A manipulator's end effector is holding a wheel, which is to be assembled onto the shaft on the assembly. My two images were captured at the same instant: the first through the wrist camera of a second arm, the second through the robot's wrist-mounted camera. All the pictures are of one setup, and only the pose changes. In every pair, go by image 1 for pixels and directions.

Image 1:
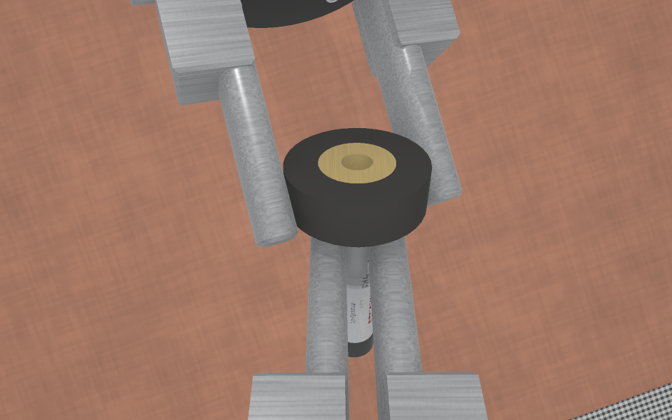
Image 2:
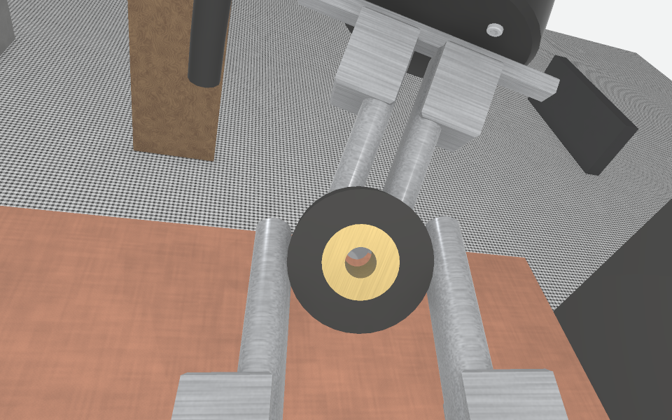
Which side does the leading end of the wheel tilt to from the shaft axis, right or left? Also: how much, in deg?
Right, 1°
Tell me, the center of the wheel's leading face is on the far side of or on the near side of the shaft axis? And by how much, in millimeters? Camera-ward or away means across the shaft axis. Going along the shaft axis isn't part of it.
Far side, 1.2 mm
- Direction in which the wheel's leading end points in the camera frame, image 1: [0.01, 0.80, 0.60]

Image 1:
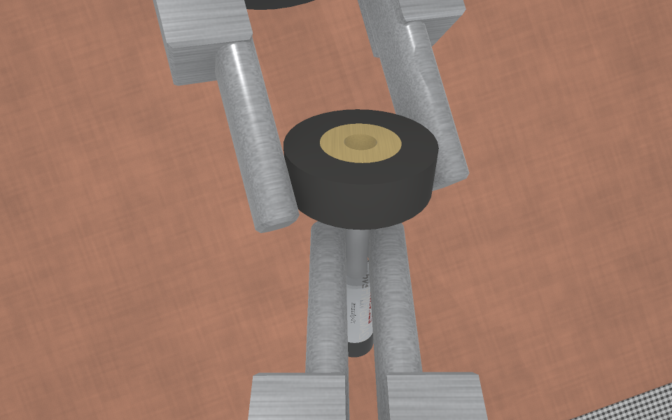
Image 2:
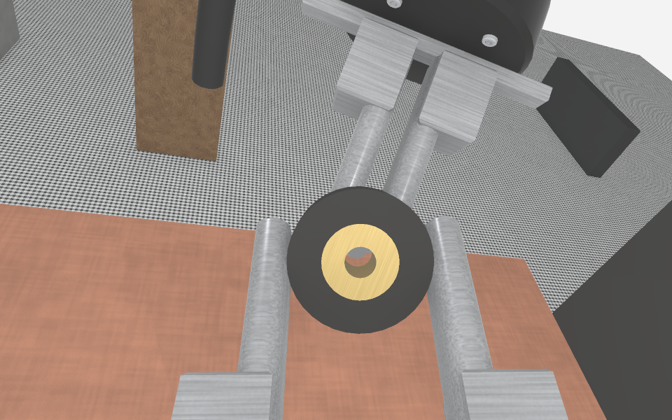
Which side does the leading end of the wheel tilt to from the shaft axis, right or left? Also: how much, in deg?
0°
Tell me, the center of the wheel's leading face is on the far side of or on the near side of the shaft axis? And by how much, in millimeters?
0.0 mm
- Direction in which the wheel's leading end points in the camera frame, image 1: [0.00, 0.80, 0.60]

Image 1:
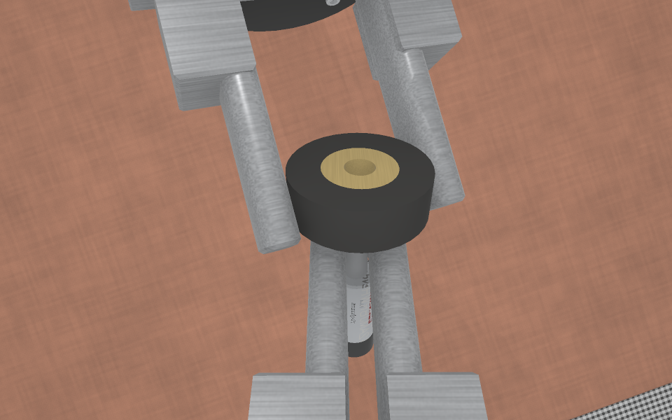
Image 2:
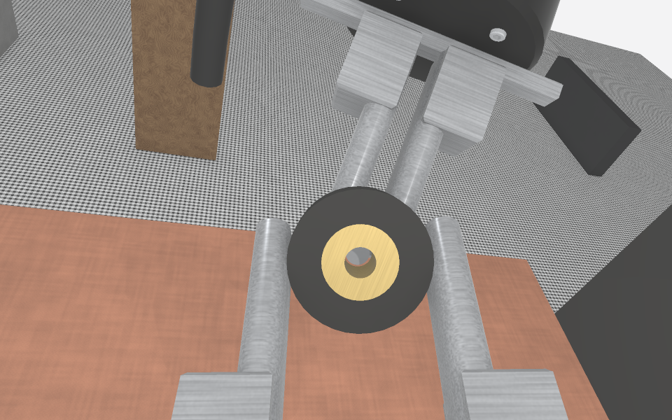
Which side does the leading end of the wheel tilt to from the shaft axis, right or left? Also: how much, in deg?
0°
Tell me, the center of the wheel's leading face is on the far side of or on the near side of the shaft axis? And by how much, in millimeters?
Near side, 0.2 mm
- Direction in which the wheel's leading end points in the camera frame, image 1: [0.00, 0.80, 0.60]
